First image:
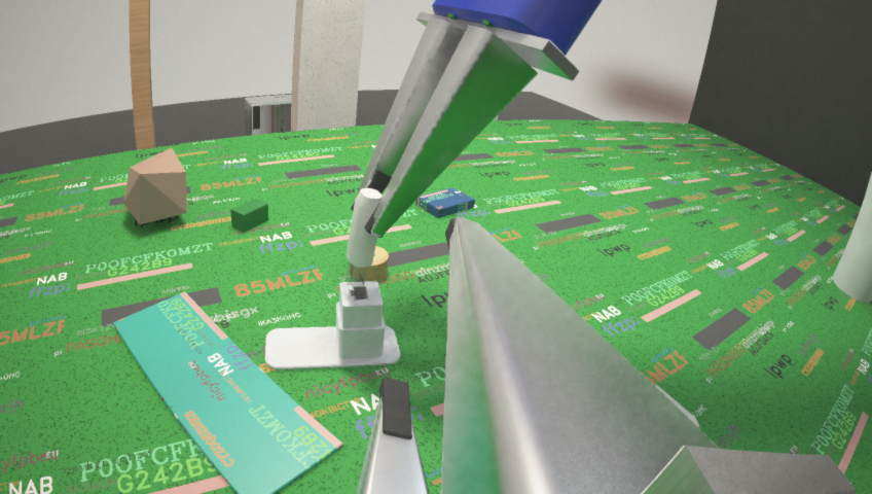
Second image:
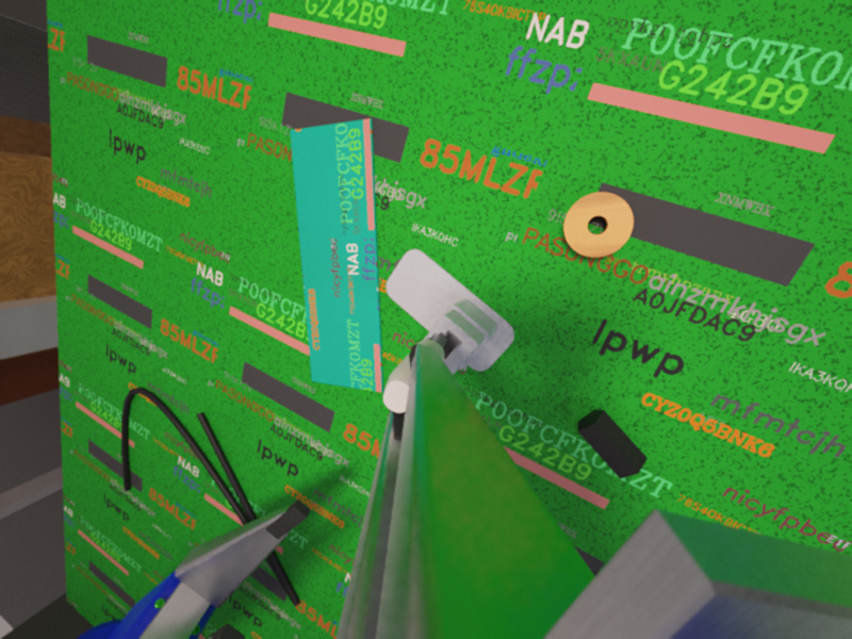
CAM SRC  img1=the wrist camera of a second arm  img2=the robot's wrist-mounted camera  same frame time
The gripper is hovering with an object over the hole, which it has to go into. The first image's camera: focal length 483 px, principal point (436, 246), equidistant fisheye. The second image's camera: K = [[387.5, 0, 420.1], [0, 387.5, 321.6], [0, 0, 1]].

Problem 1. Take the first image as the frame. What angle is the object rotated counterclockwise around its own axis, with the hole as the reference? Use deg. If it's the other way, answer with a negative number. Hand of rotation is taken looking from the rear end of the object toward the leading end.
13
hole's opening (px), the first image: (360, 293)
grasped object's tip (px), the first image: (355, 282)
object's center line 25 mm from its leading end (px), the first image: (362, 244)
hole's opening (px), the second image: (447, 346)
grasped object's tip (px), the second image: (436, 345)
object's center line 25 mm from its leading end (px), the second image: (421, 365)
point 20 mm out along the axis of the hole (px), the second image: (432, 358)
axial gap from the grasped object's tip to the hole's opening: 7.4 mm
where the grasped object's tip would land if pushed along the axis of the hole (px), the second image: (441, 341)
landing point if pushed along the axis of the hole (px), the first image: (355, 293)
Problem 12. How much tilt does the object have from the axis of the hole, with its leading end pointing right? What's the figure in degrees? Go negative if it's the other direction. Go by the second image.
-6
